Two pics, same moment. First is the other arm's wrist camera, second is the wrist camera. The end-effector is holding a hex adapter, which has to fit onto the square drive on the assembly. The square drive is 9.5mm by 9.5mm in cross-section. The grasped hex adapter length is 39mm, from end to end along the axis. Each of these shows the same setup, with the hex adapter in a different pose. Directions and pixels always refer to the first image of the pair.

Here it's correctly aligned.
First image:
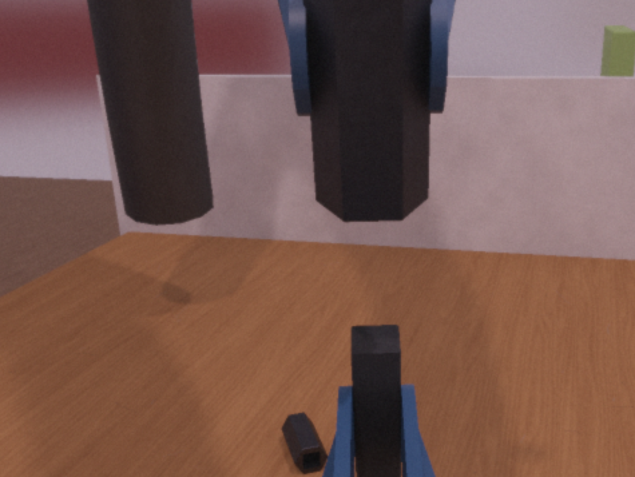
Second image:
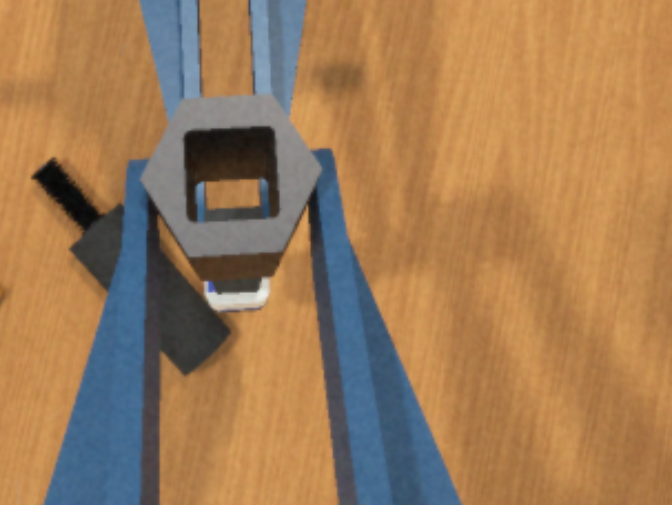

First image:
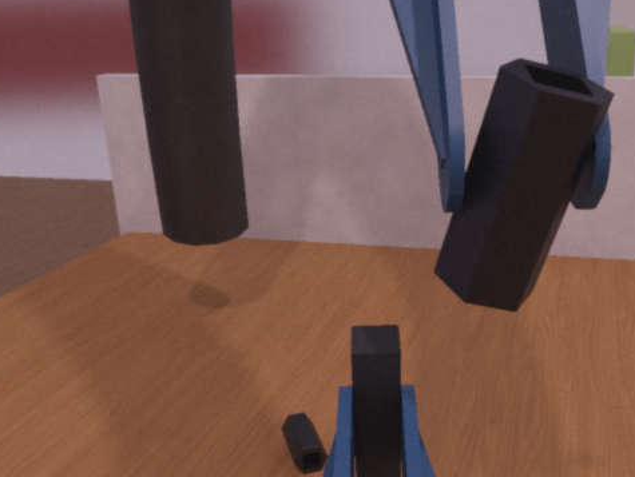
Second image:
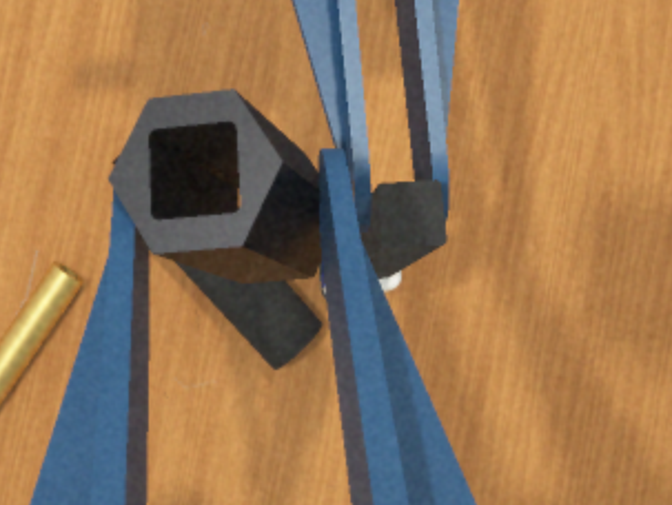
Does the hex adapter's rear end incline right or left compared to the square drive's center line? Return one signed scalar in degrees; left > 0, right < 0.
-14

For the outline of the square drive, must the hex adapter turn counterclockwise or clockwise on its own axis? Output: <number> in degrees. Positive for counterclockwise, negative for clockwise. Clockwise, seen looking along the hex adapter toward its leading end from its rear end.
0

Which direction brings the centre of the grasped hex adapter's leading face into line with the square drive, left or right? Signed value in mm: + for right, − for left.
-20.3

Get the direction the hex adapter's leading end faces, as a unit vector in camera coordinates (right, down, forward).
[-0.24, 0.81, 0.53]

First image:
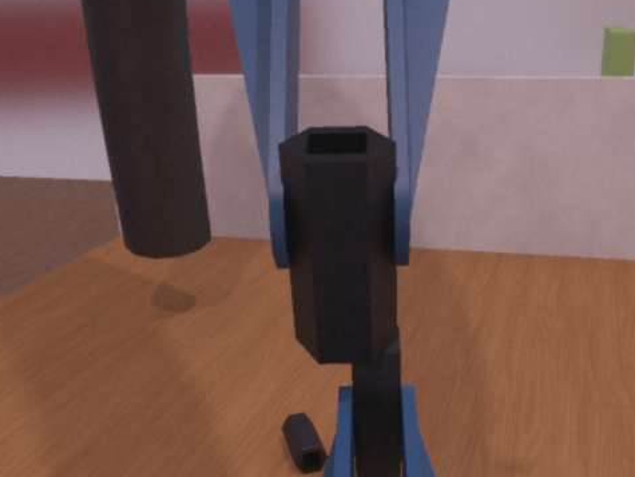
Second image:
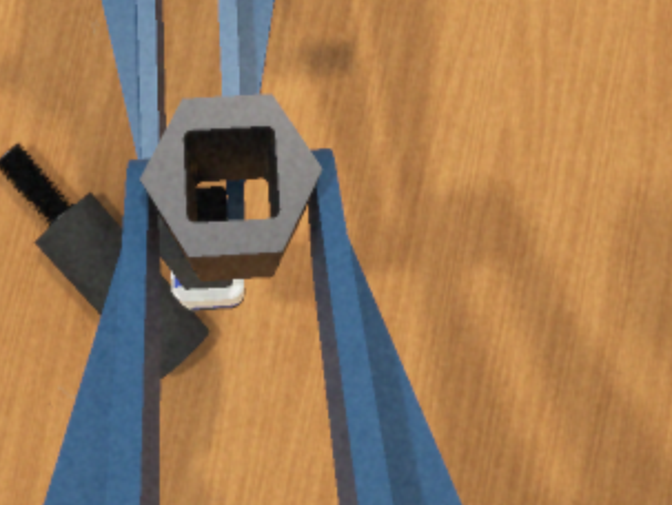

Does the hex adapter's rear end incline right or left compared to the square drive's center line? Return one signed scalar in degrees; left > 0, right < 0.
0

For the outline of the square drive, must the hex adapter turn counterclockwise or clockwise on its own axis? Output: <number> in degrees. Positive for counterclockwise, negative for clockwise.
0

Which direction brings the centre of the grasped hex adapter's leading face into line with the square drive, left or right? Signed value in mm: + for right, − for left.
+5.6

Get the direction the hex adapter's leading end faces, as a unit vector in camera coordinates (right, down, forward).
[0.01, 0.85, 0.52]

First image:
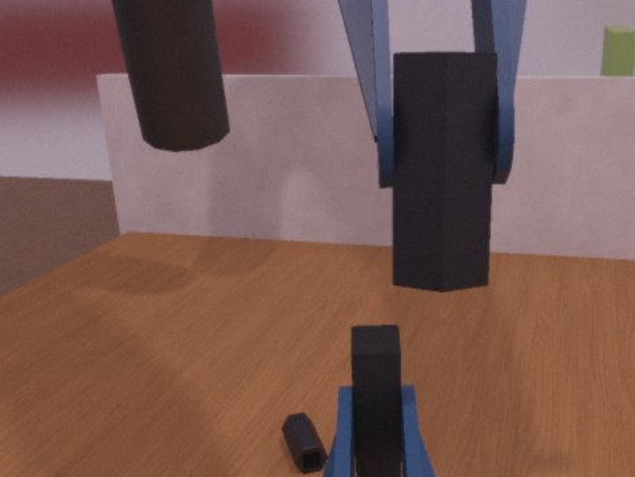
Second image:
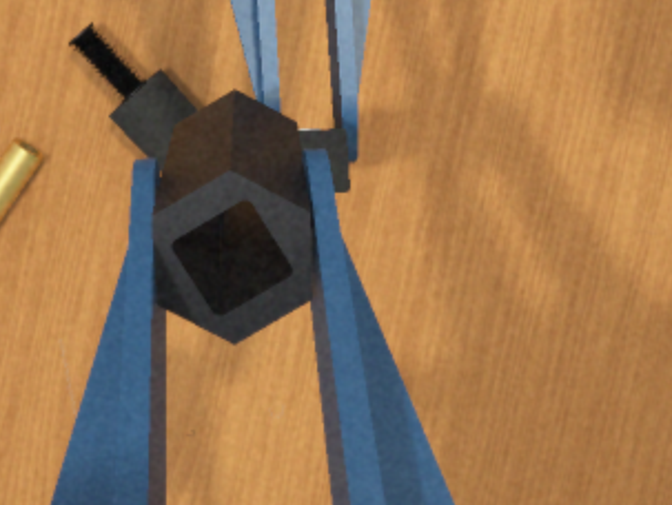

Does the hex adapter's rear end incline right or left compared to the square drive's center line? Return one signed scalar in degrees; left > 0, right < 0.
0

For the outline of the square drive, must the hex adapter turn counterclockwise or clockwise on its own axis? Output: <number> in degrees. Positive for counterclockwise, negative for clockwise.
-28

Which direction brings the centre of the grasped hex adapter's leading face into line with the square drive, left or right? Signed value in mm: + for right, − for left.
-11.9

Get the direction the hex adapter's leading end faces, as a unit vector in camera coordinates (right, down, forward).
[0.00, 0.96, 0.26]
